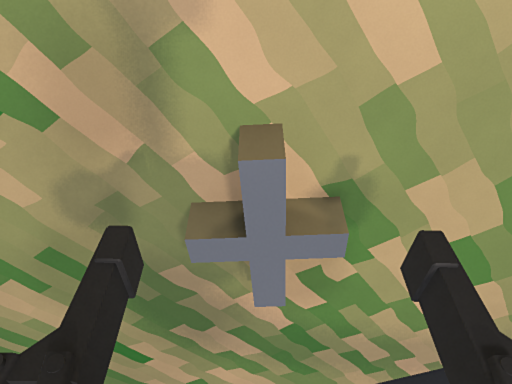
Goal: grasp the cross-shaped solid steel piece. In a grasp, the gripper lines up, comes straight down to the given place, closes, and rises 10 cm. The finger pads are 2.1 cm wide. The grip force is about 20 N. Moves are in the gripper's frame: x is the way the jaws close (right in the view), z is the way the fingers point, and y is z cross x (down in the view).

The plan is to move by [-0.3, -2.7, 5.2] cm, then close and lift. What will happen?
The fingers miss it, and close on air.

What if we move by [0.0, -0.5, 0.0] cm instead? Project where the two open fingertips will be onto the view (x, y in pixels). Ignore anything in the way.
[136, 237] and [412, 241]

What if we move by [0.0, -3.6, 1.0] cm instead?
[124, 151] and [433, 157]

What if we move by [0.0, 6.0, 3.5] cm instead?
[175, 264] and [354, 267]
